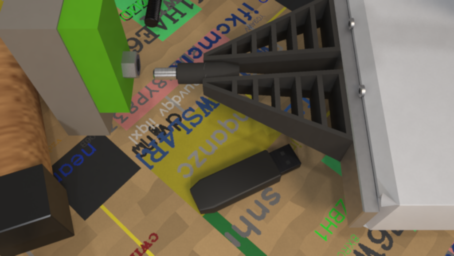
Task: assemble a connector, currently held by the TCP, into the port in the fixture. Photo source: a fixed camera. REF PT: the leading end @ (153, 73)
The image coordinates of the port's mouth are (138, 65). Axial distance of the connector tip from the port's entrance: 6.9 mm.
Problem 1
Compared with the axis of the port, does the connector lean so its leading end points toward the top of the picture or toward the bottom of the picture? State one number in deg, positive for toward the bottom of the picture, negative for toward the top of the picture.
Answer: 1

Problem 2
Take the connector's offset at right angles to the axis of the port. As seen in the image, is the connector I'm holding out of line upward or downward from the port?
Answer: downward
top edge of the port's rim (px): (138, 58)
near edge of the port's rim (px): (136, 64)
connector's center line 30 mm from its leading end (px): (220, 73)
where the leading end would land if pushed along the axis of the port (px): (138, 73)
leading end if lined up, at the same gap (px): (153, 65)
